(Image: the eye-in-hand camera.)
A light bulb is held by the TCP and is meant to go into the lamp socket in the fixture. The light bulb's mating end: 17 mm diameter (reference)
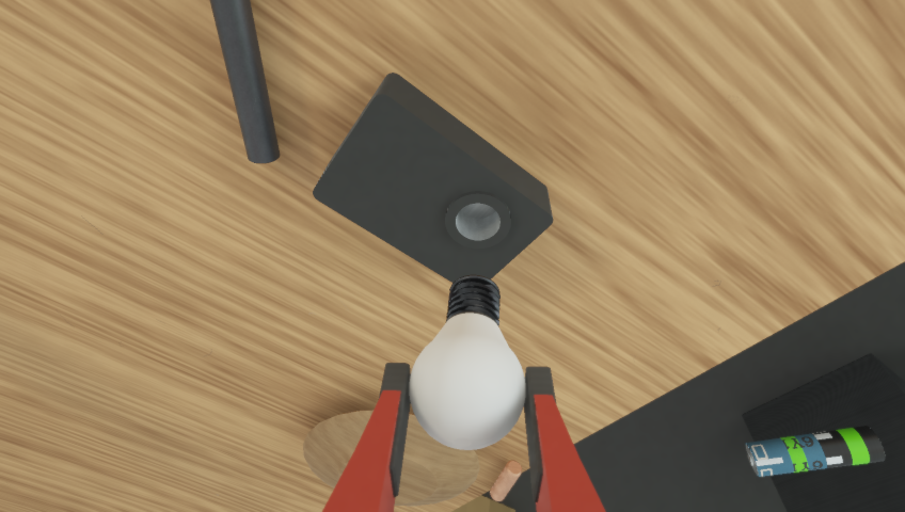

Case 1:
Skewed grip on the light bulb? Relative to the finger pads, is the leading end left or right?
right

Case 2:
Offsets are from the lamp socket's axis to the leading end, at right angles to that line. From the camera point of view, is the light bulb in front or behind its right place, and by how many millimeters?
In front, 3.8 mm

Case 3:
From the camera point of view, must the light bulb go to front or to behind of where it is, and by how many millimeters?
To behind, 3.8 mm

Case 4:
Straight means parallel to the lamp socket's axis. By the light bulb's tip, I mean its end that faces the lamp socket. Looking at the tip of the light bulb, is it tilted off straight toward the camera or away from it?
Toward

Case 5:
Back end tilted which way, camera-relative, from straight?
Away from the camera.

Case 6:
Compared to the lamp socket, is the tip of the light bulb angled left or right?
Right.

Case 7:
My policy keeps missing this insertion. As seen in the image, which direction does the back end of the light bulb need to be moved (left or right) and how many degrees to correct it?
Right, 1.8 degrees
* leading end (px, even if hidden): x=475, y=291
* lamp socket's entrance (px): x=477, y=222
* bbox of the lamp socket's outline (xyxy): [455, 203, 500, 240]
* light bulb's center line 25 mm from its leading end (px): x=470, y=353
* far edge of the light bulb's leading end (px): x=474, y=307
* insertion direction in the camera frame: [0.06, -0.62, 0.79]
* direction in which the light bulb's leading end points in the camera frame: [0.09, -0.66, 0.74]
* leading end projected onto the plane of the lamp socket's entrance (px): x=478, y=214
